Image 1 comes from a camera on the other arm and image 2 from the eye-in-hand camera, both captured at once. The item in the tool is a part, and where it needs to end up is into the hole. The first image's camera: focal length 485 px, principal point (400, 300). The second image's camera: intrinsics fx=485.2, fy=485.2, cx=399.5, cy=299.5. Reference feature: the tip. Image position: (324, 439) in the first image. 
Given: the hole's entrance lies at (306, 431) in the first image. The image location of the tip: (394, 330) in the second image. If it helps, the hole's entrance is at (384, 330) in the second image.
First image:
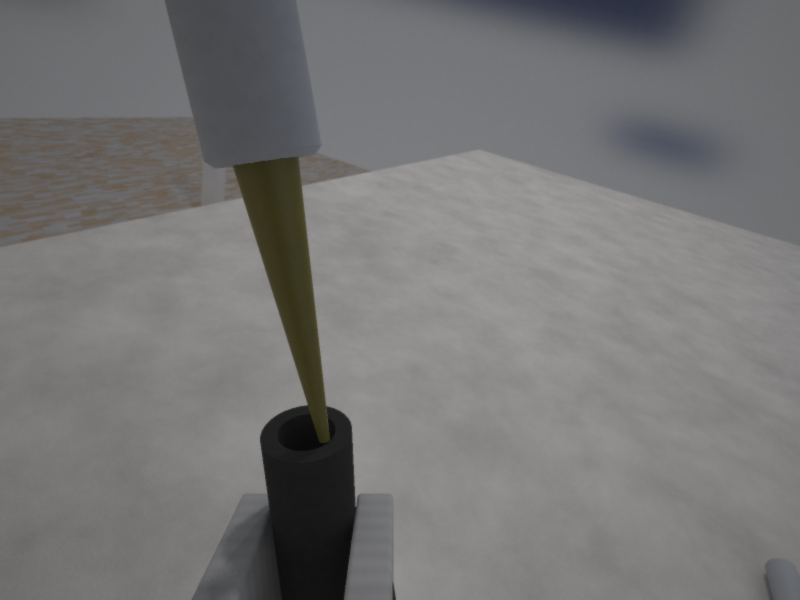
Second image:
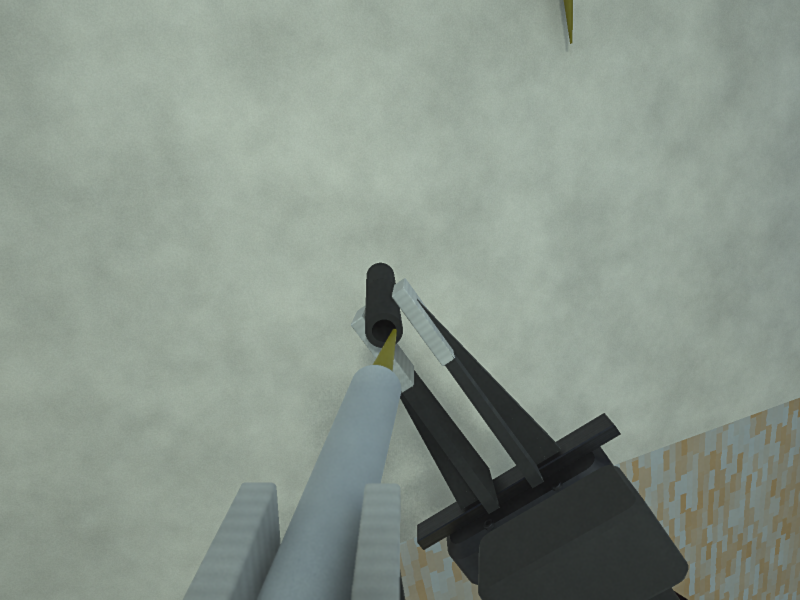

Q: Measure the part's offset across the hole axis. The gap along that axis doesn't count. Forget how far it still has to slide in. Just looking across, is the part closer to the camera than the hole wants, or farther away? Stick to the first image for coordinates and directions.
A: closer
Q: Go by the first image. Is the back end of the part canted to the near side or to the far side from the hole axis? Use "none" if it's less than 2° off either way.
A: far side
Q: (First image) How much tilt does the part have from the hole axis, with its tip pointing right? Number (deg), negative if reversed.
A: 6.4
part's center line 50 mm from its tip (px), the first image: (250, 87)
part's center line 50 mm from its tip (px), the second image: (371, 401)
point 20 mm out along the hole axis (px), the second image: (385, 354)
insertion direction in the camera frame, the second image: [-0.06, -0.34, 0.94]
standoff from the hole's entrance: 0.2 mm
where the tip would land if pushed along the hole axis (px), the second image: (394, 330)
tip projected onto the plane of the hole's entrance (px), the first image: (324, 441)
